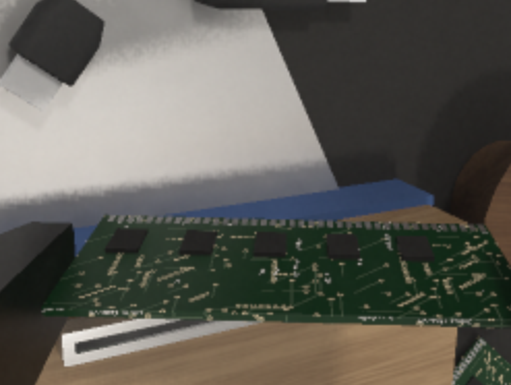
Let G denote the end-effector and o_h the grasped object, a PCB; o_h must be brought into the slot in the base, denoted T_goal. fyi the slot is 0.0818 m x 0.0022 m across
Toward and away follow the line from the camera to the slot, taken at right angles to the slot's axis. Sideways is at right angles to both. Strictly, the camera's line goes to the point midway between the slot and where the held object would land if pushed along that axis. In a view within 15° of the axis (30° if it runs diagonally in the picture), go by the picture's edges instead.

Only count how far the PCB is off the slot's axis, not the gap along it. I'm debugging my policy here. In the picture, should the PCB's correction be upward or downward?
Downward

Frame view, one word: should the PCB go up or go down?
down

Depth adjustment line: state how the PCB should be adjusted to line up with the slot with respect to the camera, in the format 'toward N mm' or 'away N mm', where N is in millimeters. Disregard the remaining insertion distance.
away 24.3 mm

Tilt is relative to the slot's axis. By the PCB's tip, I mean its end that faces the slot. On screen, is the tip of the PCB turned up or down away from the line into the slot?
up

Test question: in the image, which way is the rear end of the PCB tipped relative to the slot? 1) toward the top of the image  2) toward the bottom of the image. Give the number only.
2

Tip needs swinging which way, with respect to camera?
Toward the camera.
